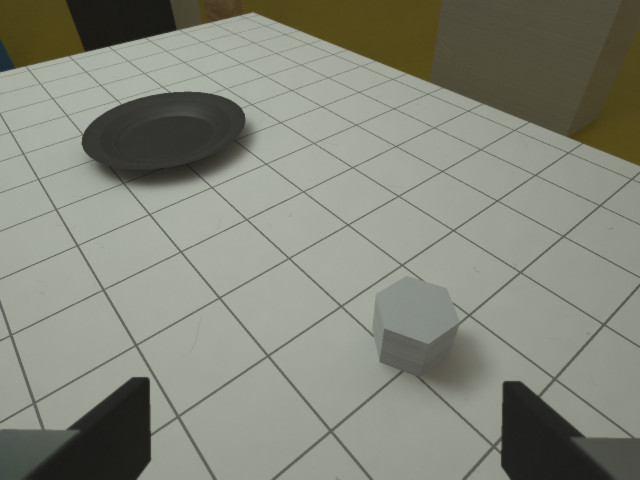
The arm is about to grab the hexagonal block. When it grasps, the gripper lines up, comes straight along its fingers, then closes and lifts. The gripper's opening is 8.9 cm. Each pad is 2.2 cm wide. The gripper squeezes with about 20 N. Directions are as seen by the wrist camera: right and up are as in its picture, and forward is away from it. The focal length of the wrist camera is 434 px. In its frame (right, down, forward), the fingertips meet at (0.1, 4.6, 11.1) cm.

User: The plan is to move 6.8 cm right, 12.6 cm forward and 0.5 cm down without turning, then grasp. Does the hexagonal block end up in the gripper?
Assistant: Yes
